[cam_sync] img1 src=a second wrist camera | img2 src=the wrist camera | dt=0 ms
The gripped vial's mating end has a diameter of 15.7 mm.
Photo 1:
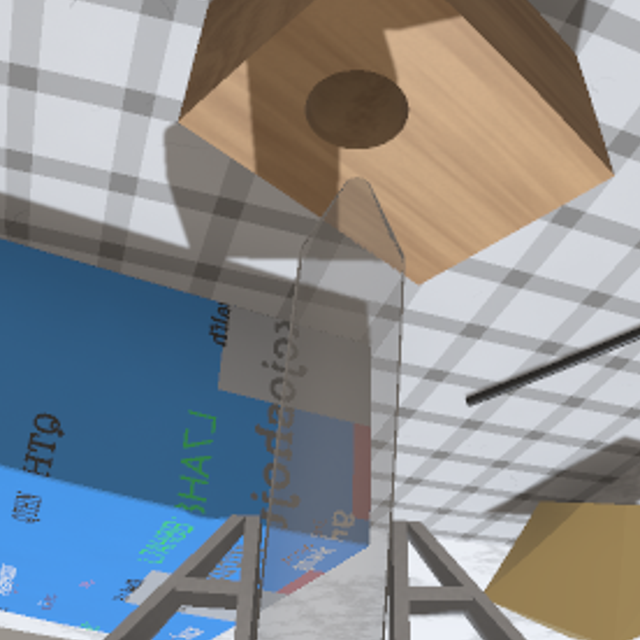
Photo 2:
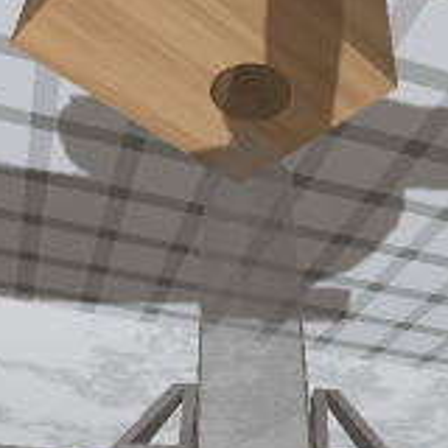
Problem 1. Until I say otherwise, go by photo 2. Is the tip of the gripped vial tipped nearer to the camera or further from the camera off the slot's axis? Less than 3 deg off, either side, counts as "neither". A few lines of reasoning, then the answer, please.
If it were straight, the gripped vial would be seen about 48° from end-on
It's seen about 42° from end-on
Its rear end leans 48 - 42 = 6° nearer to the camera, so its tip points further from the camera
Answer: further

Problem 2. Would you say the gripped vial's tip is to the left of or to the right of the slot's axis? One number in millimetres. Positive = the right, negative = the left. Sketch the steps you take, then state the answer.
Tip at (246, 132), slot at (250, 93)
Gap along the axis ≈ 14.0 mm
Pushed straight in, it lands at (249, 81)
Its miss has a component of 2.0 px to the left
Scale that way ≈ 4.76 px/mm
Offset = 2.0 / 4.76 = 0.4 mm
Answer: -0.4

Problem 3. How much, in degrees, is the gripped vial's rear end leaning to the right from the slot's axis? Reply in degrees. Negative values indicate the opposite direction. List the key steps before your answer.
Tip at (246, 132)
50 mm back along its center line: (251, 363)
If it were straight, that would be at (234, 378)
The difference has a component of 16.7 px to the right
At about 6.72 px/mm, that's 16.7 / 6.72 = 2.5 mm
Its rear end leans asin(2.5 / 50) = 3° that way, so its tip points to the left
Answer: +3

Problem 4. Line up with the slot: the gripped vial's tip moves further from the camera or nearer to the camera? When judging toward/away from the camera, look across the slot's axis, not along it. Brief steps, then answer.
Photo 2: tip at (246, 132), slot at (250, 93)
Photo 1: tip at (357, 185), slot at (356, 111)
Let g be the gap along the axis, d the offset away from photo 2's camera, and s the offset to the right in photo 2
s ≈ -0.4 mm
In photo 2 it looks 7.4 mm out along the axis: 0.7 g + 0.71 d = 7.4
In photo 1 it looks 11.6 mm out along the axis: 0.64 g - 0.77 d - 0.05 s = 11.6
Solving: g = 14.0 mm, d = -3.4 mm
Answer: further

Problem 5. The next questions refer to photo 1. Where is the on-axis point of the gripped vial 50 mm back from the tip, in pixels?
(332, 495)

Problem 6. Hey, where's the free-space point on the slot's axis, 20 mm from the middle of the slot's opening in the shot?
(356, 197)

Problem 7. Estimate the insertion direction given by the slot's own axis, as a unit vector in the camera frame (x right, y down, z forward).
[0.03, -0.80, 0.60]

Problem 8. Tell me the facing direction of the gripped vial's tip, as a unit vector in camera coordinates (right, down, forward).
[0.09, -0.86, 0.51]

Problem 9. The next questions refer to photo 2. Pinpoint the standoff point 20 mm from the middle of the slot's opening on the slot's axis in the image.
(247, 167)

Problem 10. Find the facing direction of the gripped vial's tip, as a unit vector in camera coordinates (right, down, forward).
[-0.02, -0.74, 0.67]

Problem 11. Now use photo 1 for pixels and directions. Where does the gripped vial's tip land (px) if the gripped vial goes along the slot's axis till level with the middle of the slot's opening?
(358, 126)

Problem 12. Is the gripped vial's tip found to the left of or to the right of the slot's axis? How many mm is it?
right, 0.2 mm
